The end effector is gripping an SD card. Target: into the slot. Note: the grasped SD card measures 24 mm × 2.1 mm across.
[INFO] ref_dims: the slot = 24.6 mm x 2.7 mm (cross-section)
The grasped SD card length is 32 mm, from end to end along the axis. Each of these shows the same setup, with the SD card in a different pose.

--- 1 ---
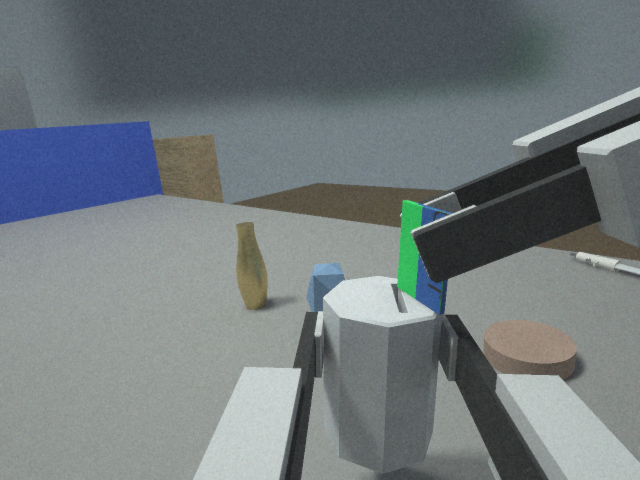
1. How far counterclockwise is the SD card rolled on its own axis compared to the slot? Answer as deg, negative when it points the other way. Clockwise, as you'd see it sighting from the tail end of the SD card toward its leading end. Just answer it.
25.3

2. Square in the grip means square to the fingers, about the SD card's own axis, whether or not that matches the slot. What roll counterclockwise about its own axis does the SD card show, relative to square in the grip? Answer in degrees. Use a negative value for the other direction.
25.3

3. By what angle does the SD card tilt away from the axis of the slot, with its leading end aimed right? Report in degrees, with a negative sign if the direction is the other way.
-1.1

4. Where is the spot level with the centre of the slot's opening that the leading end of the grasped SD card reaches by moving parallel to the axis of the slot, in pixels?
(418, 300)

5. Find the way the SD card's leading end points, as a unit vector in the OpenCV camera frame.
[-0.01, 0.96, 0.27]

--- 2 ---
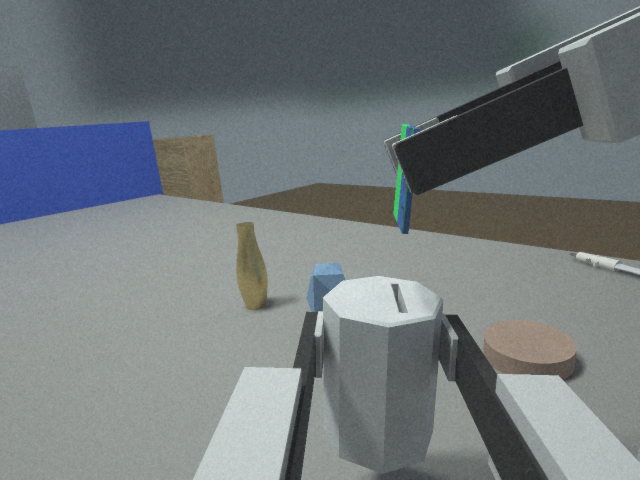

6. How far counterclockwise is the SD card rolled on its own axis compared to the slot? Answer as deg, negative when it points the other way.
-0.3

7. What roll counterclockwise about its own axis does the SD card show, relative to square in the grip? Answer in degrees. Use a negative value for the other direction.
0.1

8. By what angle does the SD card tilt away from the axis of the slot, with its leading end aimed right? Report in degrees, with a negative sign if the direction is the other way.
-3.1

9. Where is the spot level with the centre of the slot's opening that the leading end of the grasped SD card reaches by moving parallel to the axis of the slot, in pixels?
(397, 290)

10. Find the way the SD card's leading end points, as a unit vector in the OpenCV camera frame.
[-0.03, 0.95, 0.32]

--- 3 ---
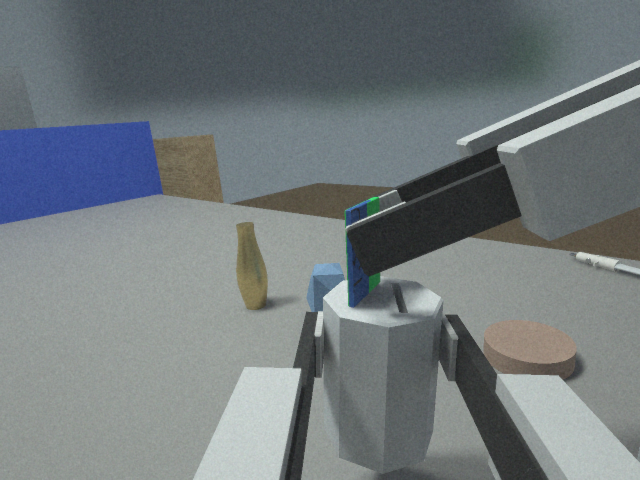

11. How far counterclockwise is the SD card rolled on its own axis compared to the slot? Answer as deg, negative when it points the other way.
-25.3

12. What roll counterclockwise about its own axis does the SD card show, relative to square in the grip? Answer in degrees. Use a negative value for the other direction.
-25.3

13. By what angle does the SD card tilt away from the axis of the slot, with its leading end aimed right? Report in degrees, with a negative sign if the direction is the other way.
2.6

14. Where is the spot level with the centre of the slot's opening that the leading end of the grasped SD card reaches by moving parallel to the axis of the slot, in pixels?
(365, 295)

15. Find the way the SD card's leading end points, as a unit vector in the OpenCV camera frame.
[0.05, 0.96, 0.27]

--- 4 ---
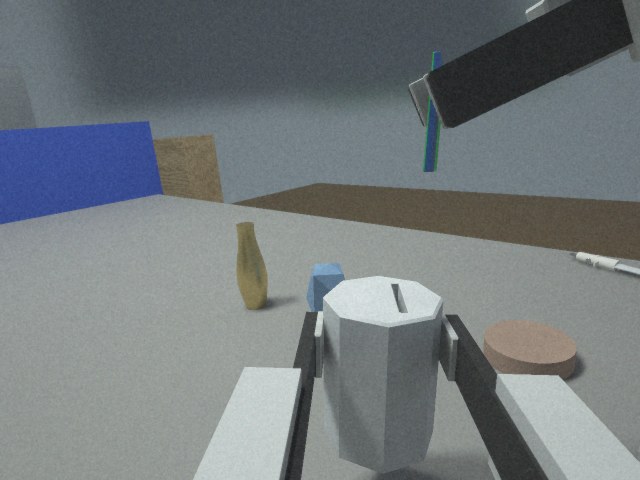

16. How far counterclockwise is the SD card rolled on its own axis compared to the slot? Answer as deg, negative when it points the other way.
-16.4

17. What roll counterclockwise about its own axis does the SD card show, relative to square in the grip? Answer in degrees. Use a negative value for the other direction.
-16.5

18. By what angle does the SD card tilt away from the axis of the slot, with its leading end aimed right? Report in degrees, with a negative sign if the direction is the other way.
-1.5

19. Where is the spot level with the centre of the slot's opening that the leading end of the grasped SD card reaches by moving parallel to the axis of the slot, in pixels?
(422, 298)

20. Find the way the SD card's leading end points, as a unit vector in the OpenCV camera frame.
[-0.04, 0.98, 0.19]

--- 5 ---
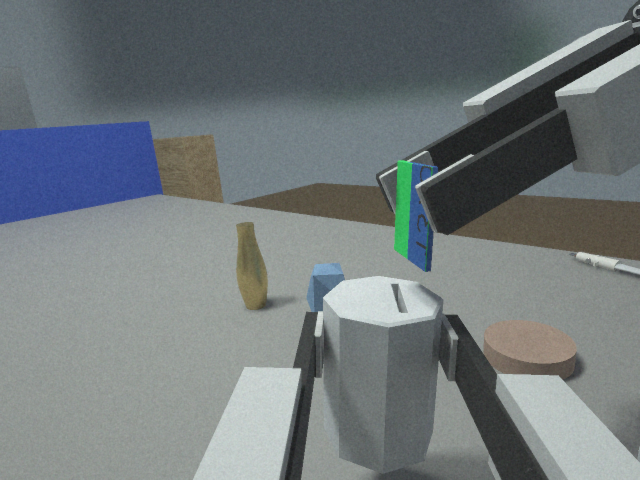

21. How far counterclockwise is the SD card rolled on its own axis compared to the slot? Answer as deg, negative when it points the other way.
16.3

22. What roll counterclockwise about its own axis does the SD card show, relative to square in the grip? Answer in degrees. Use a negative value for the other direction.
-1.8

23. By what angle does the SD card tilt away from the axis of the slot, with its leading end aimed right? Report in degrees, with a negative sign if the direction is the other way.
0.0

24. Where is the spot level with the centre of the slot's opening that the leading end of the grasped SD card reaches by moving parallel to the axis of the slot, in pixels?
(408, 296)

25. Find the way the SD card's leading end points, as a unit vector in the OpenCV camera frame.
[0.01, 0.96, 0.27]

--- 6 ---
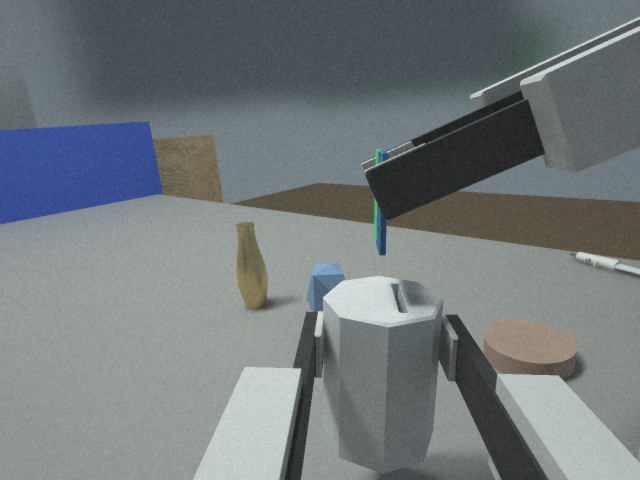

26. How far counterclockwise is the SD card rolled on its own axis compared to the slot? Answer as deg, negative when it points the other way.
0.0

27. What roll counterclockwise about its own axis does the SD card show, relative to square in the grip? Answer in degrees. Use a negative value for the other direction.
0.0

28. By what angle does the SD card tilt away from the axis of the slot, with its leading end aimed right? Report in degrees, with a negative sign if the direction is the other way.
0.5

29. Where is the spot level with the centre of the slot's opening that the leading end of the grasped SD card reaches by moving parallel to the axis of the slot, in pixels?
(377, 290)

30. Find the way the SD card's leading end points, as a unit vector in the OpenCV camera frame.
[0.02, 0.97, 0.26]
